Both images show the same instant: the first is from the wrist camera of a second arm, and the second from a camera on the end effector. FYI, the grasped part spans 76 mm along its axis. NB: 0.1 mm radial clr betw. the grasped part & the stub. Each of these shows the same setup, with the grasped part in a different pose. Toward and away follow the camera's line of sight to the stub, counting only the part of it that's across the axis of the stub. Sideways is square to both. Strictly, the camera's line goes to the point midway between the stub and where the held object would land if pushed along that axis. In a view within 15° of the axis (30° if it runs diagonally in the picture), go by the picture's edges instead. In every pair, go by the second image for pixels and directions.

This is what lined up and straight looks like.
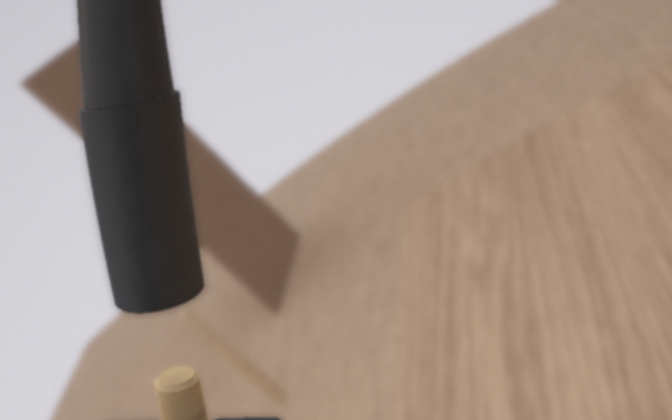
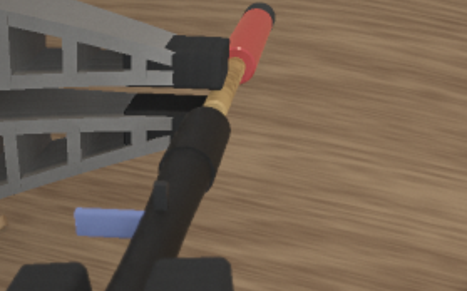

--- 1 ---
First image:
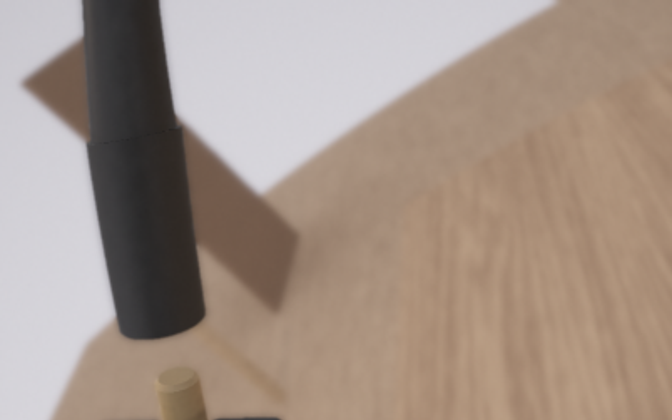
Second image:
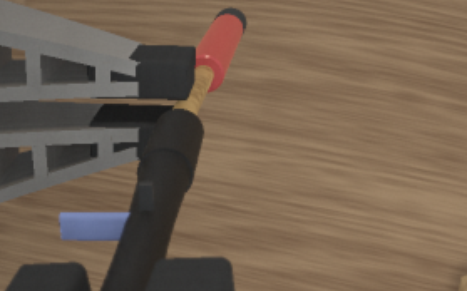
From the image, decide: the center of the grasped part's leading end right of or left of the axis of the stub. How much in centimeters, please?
right, 0.07 cm
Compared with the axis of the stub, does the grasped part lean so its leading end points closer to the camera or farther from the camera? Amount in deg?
farther, 2°
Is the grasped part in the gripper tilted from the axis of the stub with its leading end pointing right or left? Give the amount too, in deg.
left, 3°
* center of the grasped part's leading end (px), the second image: x=179, y=131
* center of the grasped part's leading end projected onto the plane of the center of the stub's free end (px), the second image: x=184, y=120
